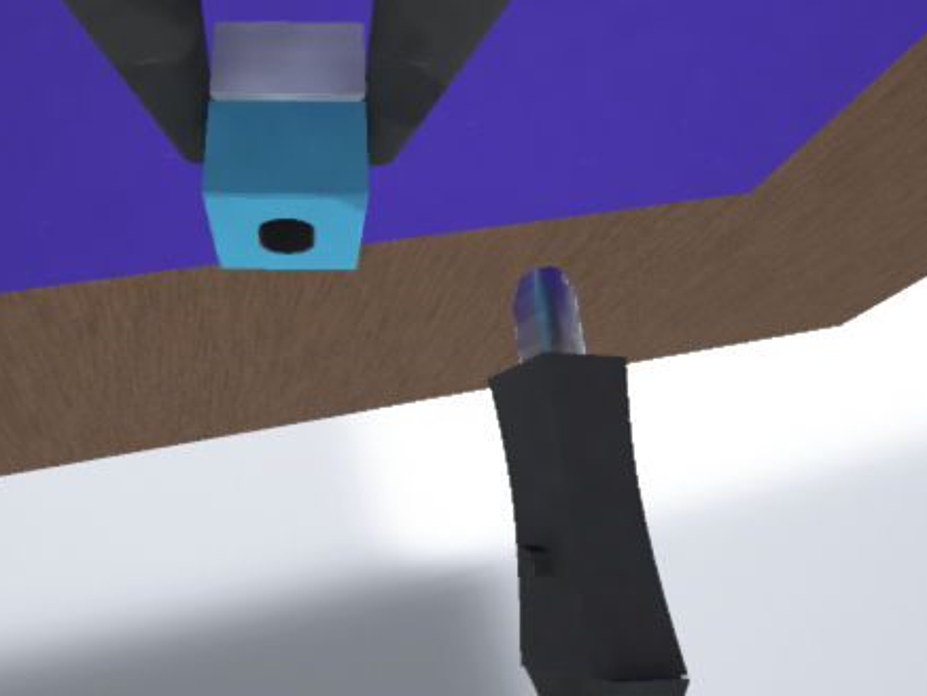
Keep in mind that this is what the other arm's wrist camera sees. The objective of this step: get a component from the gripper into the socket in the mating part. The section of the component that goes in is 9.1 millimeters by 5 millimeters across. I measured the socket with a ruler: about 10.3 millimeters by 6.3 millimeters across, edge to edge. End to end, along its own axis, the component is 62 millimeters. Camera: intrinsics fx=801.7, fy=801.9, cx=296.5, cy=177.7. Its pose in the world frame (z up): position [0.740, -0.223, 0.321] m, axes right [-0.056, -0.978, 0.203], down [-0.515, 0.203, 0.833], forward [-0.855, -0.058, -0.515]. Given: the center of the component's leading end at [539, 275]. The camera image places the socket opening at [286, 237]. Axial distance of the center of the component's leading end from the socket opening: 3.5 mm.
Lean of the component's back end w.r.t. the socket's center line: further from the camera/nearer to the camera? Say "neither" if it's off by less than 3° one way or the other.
neither
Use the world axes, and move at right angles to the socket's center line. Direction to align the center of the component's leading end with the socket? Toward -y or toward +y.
+y
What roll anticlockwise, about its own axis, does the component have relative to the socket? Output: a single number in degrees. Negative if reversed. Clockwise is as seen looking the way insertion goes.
-14
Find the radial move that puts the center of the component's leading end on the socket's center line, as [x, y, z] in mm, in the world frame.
[4.0, 29.0, -6.3]
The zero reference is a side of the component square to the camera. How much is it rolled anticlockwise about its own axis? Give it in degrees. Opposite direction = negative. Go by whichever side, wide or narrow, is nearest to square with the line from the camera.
-32
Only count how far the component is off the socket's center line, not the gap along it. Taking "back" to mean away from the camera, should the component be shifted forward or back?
forward
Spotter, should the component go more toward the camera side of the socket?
Yes
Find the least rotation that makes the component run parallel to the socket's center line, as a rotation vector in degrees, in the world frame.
[-1, 1, 0]
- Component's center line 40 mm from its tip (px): [599, 671]
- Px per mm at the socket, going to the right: 8.4
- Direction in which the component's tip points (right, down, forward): [-0.01, -0.90, 0.44]
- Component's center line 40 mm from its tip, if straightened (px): [591, 672]
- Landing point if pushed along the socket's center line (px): [535, 248]
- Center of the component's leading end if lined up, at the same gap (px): [286, 264]
